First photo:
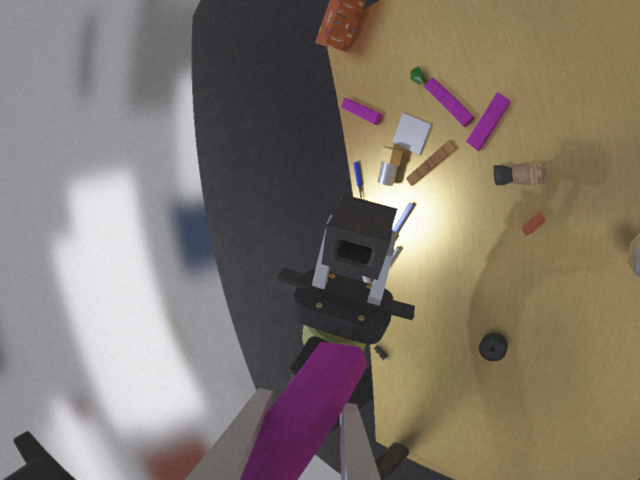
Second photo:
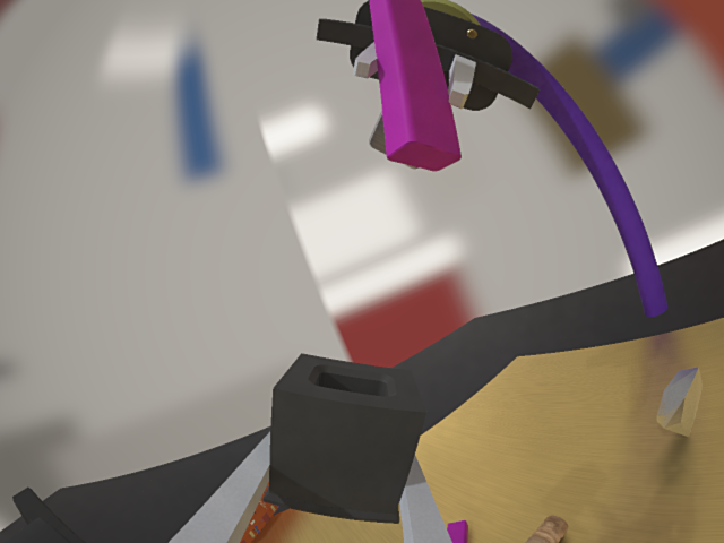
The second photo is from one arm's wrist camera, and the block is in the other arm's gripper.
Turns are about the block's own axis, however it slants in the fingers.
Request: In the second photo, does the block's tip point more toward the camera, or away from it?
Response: toward
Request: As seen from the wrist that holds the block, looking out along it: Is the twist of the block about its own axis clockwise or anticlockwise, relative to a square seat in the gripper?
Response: anticlockwise
